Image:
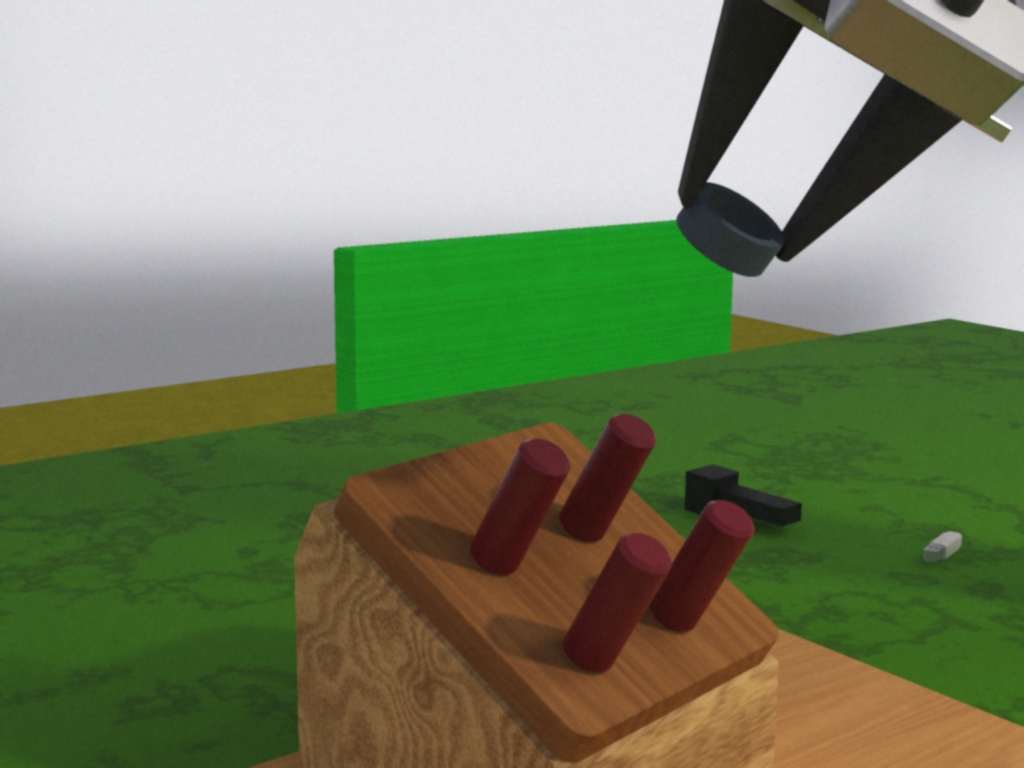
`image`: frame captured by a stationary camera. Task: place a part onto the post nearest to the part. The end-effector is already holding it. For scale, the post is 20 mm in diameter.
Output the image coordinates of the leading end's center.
(719, 244)
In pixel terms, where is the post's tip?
(634, 427)
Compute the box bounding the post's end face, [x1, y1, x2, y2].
[615, 413, 653, 440]
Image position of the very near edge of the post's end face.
(630, 436)
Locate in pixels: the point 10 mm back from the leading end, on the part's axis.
(735, 222)
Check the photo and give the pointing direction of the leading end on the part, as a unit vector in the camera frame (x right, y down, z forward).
[-0.48, 0.73, 0.49]
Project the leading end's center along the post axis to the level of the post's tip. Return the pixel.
(623, 422)
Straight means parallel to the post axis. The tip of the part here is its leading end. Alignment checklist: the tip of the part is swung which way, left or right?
left
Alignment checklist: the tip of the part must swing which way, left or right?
right
